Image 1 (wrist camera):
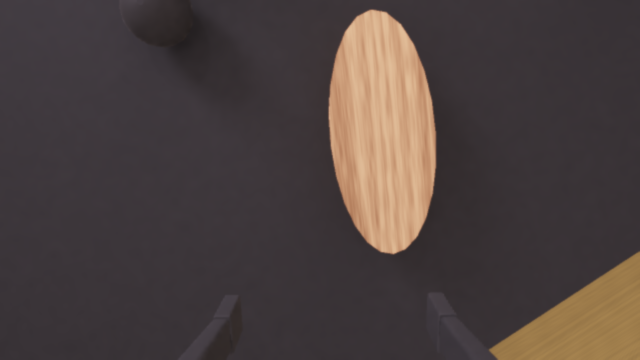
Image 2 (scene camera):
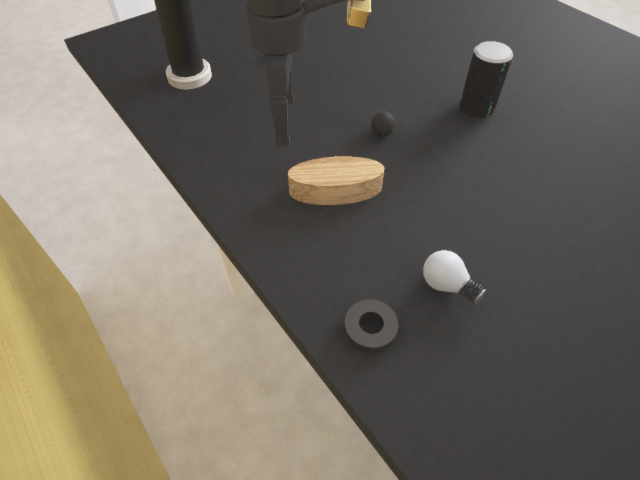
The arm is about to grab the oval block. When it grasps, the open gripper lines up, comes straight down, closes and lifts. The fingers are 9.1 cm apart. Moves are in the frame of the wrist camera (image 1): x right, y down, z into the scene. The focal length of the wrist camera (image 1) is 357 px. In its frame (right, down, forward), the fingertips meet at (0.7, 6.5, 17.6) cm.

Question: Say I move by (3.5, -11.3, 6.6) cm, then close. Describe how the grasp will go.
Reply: It's held firmly, and lifts cleanly.

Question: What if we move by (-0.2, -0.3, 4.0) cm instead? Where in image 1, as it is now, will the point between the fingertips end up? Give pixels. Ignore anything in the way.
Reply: (328, 282)

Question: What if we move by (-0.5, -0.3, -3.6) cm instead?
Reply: (324, 337)
